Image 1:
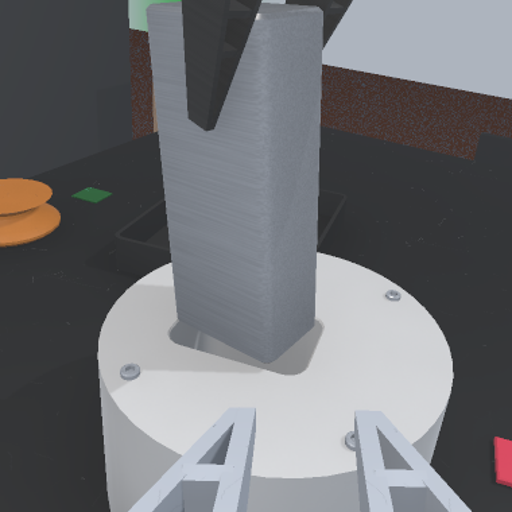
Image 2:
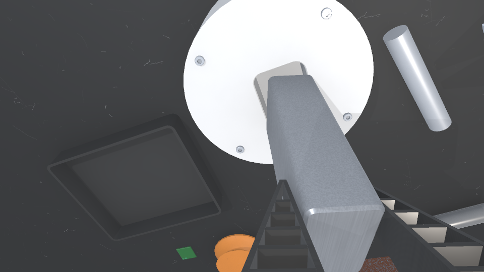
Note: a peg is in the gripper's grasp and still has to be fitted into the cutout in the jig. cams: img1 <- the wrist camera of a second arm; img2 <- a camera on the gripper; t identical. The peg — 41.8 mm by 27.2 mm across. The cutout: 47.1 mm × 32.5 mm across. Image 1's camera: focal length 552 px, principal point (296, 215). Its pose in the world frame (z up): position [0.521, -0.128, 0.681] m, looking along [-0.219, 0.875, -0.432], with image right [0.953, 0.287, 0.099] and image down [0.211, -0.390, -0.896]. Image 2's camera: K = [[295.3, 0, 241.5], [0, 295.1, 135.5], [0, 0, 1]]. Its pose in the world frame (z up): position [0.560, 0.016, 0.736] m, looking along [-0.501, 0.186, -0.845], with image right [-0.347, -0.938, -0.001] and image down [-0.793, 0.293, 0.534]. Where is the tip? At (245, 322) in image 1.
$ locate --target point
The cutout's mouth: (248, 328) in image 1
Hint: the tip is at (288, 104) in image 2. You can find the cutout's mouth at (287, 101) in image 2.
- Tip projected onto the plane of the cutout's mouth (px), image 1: (245, 327)
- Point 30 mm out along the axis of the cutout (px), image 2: (294, 125)
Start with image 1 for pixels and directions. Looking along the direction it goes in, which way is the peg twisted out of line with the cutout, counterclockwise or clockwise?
It's twisted 19° clockwise out of line.
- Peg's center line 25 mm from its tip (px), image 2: (295, 127)
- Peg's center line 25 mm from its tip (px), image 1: (243, 258)
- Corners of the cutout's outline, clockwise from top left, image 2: (251, 77), (302, 59), (320, 123), (273, 137)
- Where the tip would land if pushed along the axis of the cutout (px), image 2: (287, 103)
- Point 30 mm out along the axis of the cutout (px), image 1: (254, 252)
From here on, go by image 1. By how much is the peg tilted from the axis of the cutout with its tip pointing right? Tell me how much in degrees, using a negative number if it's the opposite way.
+5
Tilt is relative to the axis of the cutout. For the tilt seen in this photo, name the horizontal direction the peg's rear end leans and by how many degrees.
Left, 5°
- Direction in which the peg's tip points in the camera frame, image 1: [-0.01, 0.90, 0.43]
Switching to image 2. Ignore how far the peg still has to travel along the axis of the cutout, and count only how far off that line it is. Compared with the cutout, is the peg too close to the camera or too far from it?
Too far
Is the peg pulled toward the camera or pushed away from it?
pushed
